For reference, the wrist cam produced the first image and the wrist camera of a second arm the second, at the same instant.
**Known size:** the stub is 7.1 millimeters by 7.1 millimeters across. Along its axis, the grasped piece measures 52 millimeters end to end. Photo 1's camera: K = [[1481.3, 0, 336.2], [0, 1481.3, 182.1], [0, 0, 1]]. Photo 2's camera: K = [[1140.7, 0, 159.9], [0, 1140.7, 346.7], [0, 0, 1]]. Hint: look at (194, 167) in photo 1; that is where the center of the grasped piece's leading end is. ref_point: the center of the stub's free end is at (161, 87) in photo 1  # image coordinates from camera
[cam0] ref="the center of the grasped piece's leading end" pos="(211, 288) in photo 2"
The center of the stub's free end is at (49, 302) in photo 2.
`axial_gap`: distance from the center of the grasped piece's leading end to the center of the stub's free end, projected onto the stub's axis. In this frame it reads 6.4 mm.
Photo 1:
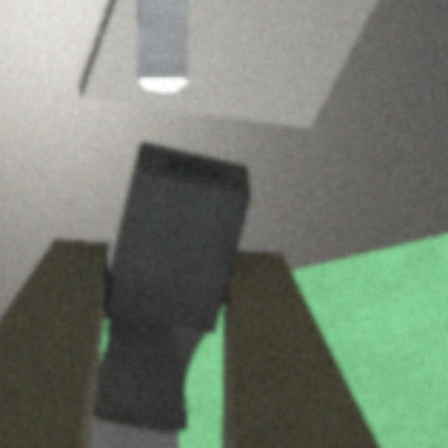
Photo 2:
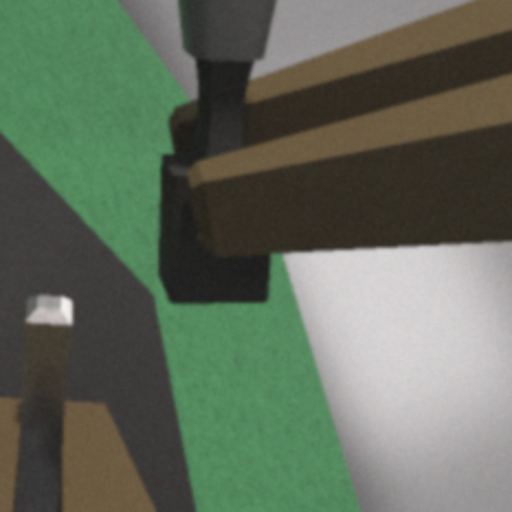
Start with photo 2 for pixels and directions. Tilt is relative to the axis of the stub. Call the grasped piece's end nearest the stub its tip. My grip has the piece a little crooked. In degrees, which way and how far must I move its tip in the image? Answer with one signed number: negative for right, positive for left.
5°

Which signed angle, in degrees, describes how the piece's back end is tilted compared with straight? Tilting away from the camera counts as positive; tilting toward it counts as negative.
+12°

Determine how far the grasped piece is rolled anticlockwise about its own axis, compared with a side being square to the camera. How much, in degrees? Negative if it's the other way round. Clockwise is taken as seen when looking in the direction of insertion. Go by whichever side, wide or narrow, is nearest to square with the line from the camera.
11

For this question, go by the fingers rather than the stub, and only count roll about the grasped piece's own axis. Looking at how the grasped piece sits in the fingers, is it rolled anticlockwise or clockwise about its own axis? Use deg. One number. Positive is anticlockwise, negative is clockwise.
0

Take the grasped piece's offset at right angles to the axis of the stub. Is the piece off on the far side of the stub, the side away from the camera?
No

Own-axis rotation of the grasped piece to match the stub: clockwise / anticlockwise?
Clockwise
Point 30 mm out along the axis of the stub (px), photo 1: (160, 285)
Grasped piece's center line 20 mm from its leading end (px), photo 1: (159, 307)
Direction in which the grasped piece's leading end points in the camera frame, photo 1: [0.26, -0.94, -0.24]
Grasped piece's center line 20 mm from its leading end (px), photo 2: (217, 160)
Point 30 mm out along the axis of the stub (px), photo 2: (60, 124)
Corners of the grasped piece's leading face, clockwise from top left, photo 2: (156, 273), (249, 272), (269, 303), (169, 305)
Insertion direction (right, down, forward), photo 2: [-0.11, 0.83, 0.55]
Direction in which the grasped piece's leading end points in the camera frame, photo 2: [-0.03, 0.93, 0.36]
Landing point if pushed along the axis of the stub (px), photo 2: (205, 323)
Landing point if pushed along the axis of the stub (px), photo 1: (194, 118)

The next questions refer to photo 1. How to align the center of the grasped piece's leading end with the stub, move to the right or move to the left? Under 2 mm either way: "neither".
Left

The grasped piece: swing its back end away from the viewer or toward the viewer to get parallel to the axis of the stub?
Toward

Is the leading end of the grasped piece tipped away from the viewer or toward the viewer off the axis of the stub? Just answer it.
Toward
